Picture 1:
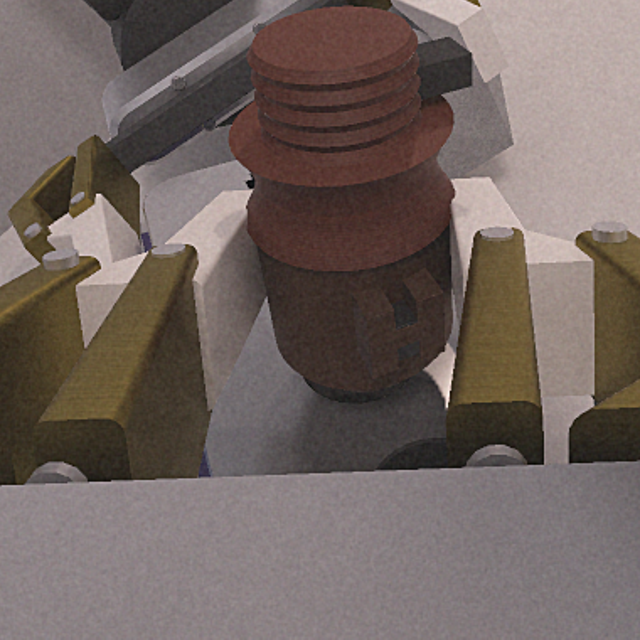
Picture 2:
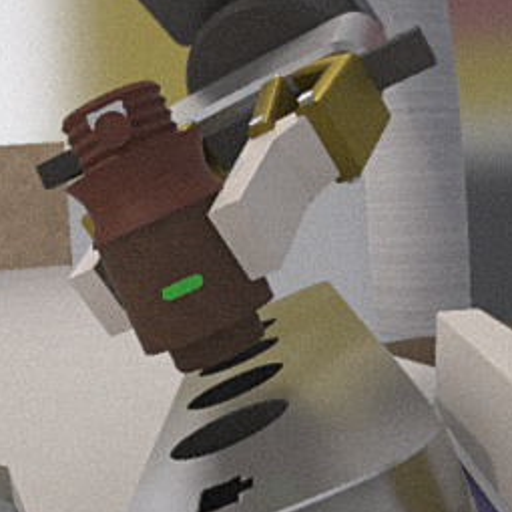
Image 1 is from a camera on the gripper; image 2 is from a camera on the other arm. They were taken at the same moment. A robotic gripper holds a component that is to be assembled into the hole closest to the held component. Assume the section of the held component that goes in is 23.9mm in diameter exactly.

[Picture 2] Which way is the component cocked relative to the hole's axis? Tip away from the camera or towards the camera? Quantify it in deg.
0°
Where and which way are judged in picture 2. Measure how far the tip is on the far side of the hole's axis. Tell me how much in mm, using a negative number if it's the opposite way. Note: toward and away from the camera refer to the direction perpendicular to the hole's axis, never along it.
5.7
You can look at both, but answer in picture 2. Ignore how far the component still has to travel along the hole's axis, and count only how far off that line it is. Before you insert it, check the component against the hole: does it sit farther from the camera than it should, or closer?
Farther
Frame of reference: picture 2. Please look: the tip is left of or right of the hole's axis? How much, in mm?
0.6 mm right
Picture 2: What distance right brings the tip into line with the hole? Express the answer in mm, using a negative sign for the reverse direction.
-0.6
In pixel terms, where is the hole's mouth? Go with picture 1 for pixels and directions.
(359, 354)
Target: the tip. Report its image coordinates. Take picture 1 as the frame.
(366, 346)
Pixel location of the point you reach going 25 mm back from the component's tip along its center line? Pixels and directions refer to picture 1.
(355, 249)
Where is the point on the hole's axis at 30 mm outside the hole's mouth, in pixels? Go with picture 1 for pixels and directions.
(345, 243)
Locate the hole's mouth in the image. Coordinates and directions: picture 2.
(234, 385)
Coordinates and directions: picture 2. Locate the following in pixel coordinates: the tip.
(222, 353)
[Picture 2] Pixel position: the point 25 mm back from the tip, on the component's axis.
(180, 260)
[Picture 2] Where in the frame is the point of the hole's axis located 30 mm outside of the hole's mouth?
(183, 272)
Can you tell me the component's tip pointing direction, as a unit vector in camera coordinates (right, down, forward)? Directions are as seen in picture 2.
[0.42, 0.91, 0.04]
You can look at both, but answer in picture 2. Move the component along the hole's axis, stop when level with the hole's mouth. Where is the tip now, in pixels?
(235, 380)
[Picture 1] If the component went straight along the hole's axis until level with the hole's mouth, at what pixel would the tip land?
(369, 373)
